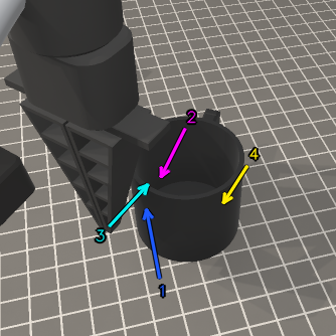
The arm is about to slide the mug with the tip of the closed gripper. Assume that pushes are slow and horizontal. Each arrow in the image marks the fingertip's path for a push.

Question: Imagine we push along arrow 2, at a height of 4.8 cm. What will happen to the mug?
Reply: It slides, and turns counterclockwise by about 25° (seen from above).
